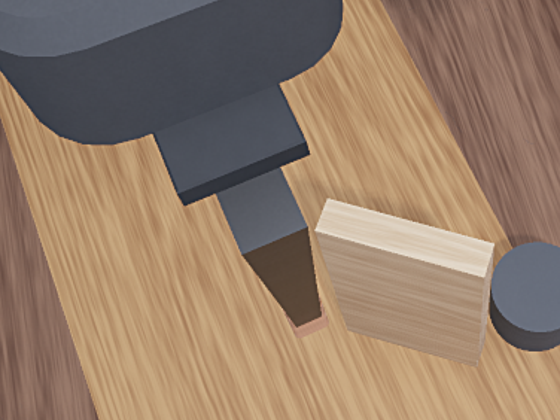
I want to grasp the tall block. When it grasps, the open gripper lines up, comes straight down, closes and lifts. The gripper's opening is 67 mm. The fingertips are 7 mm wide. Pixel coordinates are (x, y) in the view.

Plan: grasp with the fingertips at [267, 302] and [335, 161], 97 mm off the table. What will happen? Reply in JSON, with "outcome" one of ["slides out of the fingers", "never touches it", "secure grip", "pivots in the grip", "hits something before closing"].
{"outcome": "never touches it"}
